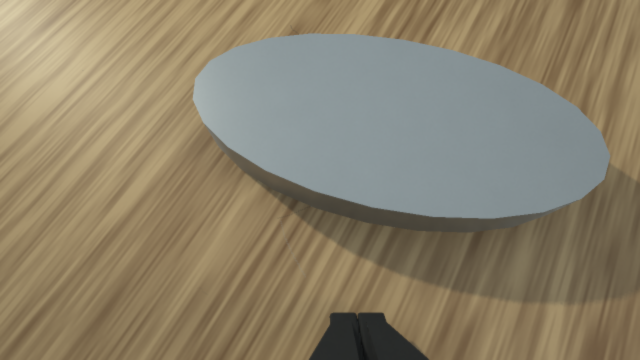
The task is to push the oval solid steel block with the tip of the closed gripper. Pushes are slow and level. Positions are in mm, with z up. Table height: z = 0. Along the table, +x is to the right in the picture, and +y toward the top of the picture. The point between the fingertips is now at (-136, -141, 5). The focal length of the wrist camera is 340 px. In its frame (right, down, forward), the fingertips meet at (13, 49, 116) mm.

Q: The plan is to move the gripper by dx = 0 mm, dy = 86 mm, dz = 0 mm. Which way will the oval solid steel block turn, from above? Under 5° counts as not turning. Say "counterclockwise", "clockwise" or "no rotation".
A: clockwise
